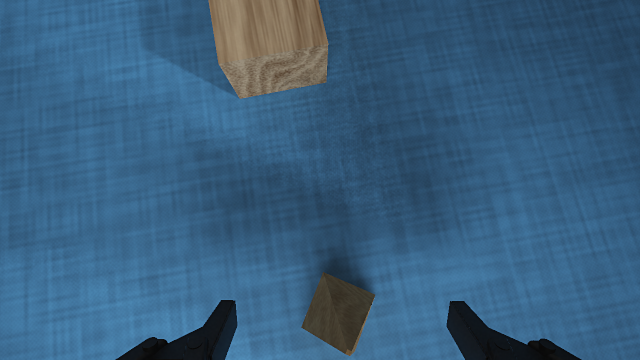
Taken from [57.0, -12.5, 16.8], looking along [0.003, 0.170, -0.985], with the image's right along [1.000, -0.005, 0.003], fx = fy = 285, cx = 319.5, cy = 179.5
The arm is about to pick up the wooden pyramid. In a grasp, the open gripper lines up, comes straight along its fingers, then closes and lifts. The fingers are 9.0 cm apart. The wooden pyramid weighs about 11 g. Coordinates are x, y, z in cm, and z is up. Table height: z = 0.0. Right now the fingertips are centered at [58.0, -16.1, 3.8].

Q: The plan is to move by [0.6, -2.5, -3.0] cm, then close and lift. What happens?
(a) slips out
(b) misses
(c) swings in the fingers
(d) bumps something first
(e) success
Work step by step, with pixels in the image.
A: Open fingertips: [262, 348] and [437, 349]
Their height above the table: 0.8 cm
Way in: clear.
The fingers overlap it by 0.8 cm from their tips.
They meet a corner or a slope.
That's too steep for friction to hold.
Answer: a
